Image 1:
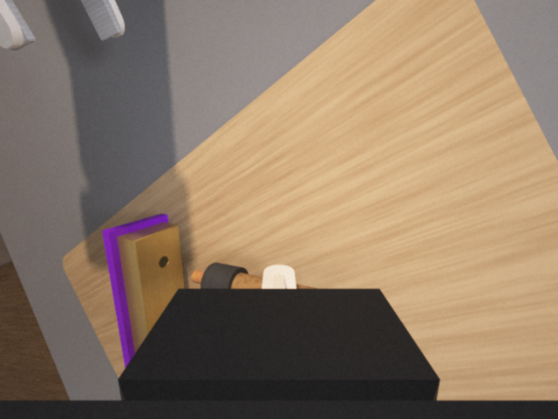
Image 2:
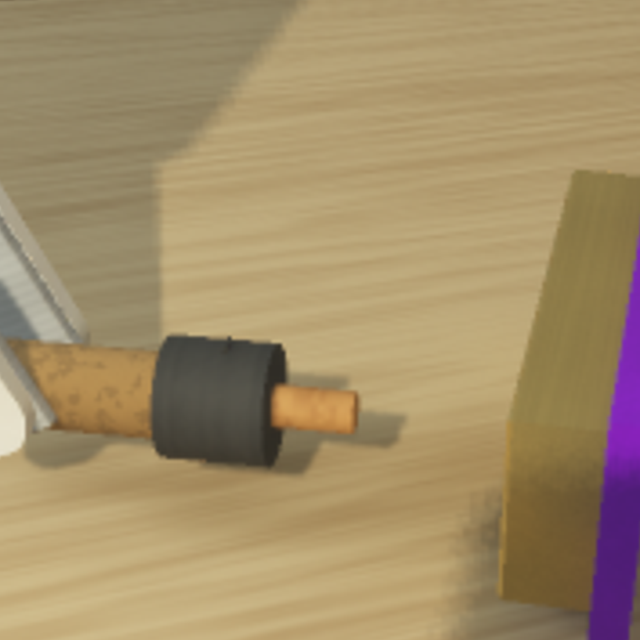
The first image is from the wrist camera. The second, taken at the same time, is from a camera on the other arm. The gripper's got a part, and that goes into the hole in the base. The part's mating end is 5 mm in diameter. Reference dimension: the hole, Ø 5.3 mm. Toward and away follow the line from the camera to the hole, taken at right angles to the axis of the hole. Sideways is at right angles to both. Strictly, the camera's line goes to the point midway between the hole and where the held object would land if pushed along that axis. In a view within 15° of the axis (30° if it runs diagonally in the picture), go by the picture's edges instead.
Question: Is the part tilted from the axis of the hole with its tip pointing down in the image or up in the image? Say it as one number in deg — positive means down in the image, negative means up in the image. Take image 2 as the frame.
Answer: -1.5

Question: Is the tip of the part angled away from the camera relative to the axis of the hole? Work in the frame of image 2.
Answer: Yes

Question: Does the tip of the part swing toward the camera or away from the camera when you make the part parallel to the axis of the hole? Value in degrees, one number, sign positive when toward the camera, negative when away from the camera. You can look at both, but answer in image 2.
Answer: 2.1

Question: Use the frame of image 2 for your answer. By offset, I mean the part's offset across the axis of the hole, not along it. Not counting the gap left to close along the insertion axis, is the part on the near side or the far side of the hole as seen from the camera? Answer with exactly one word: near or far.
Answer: far

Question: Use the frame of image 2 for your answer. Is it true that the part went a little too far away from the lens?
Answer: Yes
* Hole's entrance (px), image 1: (163, 262)
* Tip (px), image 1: (195, 276)
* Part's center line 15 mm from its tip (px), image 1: (224, 283)
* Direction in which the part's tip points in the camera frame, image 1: [-0.89, -0.07, 0.45]
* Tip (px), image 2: (355, 412)
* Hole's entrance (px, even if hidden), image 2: (518, 448)
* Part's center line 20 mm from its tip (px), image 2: (183, 397)
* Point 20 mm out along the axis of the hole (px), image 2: (345, 428)
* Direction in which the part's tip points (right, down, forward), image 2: [0.99, 0.09, -0.05]
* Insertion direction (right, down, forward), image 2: [0.99, 0.12, -0.09]
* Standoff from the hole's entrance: 19.2 mm
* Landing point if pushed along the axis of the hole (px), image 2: (521, 432)
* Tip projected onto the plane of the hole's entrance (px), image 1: (162, 266)
